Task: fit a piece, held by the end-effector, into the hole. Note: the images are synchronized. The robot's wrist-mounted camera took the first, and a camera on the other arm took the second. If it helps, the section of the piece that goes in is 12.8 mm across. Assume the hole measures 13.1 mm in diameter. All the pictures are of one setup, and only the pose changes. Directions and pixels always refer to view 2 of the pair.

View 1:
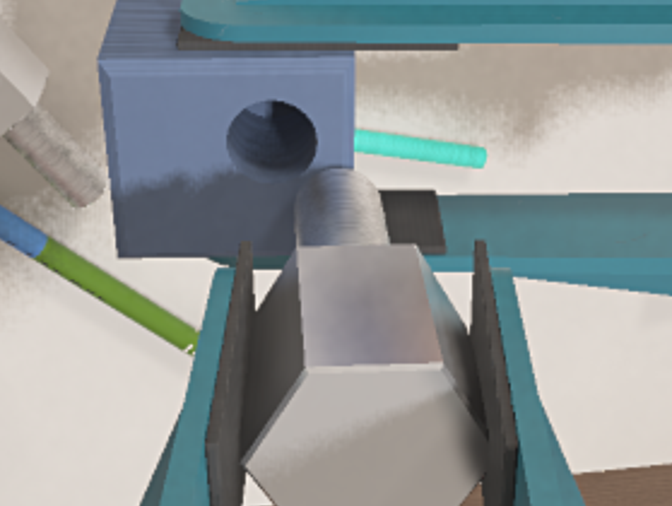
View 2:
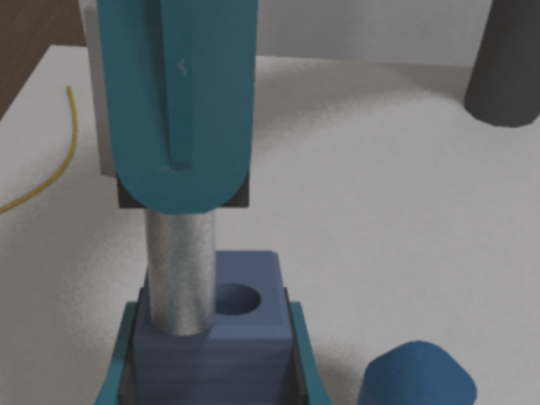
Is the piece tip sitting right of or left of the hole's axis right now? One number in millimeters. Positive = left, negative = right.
+9.9
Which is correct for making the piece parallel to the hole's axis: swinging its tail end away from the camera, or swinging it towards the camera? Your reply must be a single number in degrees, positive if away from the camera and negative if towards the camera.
+1
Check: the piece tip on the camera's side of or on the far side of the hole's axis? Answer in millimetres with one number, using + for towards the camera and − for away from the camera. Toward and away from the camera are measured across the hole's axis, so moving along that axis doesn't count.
+9.2
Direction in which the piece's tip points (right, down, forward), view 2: [0.00, 0.84, 0.55]

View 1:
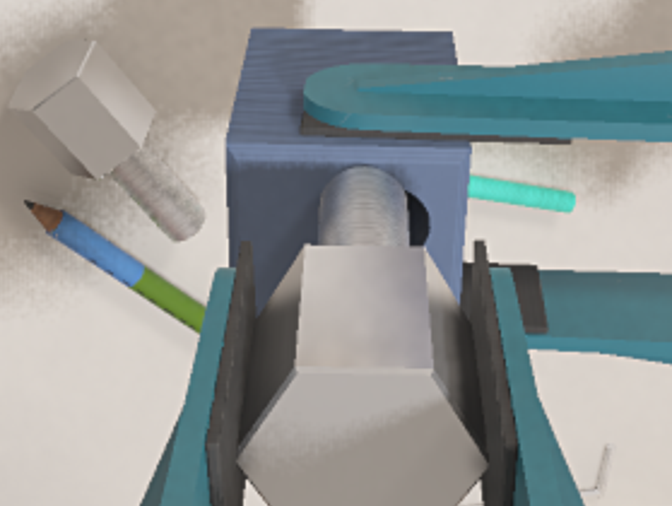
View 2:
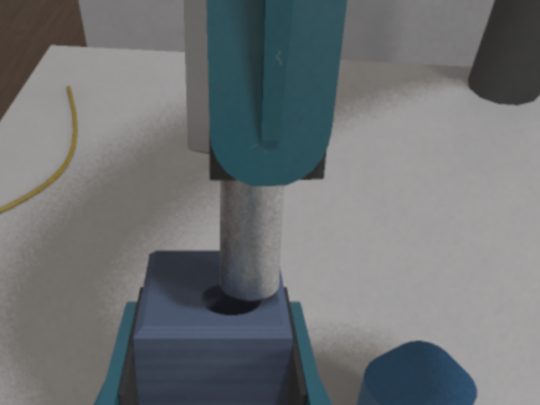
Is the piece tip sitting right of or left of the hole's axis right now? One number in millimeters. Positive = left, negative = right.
-3.9
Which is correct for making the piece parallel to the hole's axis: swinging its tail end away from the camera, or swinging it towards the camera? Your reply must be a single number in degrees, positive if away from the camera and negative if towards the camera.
0
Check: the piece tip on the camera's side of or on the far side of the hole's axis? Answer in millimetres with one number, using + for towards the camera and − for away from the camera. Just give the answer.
-3.7
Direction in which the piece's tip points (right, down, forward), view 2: [0.00, 0.85, 0.53]

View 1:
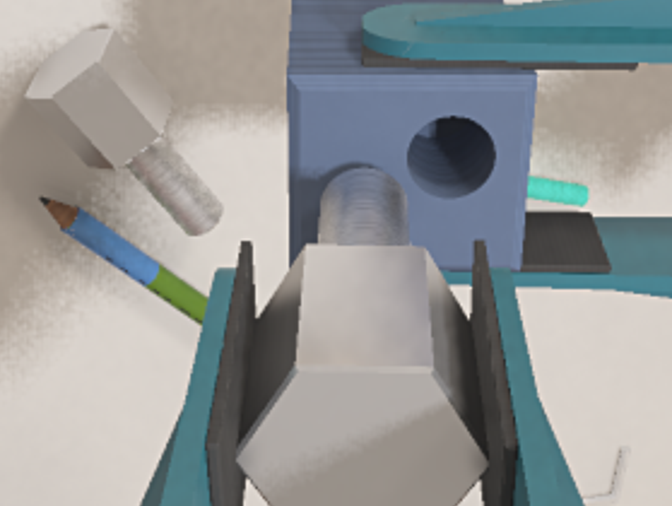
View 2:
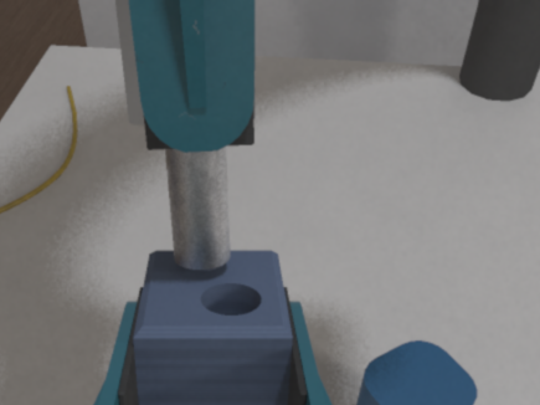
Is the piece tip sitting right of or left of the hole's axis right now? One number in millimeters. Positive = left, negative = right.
+6.3
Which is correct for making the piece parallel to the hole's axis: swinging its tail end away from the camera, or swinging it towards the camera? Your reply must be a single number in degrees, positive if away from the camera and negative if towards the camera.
-2
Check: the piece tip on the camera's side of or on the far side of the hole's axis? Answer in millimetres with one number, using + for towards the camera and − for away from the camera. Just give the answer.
-12.7
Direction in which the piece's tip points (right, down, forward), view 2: [0.04, 0.86, 0.50]

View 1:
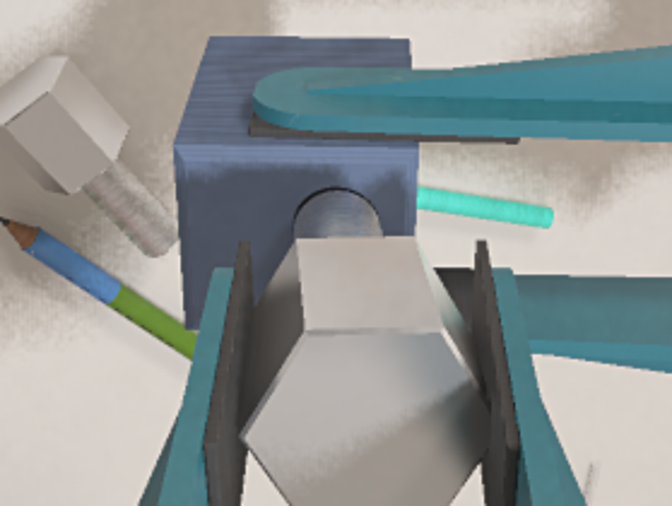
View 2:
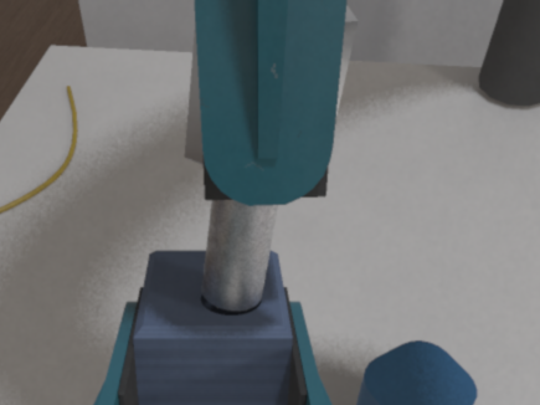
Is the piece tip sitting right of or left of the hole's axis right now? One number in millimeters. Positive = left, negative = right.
0.0
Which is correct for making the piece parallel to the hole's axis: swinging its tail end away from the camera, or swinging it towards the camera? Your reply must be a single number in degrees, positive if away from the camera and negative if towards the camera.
+5
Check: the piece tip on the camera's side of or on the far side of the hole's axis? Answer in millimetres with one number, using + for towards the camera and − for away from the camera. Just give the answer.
0.0
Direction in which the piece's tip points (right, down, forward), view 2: [-0.11, 0.79, 0.60]
